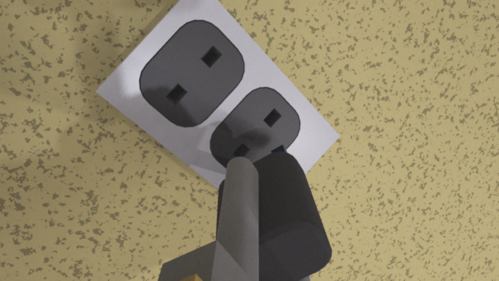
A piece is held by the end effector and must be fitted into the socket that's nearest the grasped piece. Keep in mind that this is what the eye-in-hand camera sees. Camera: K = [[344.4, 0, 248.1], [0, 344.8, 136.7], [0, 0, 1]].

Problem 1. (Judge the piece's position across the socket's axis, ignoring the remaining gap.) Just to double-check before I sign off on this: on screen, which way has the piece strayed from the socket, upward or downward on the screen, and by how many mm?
Downward, 12 mm

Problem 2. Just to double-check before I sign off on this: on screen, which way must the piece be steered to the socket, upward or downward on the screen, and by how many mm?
Upward, 12 mm

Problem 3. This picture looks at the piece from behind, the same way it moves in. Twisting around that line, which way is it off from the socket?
Clockwise.

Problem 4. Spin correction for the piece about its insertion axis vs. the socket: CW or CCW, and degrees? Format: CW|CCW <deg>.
CCW 12

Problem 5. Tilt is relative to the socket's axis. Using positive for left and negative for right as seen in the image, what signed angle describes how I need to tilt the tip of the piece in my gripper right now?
14°

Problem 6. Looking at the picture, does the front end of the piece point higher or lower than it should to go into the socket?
higher

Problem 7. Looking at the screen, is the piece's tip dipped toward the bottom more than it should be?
No
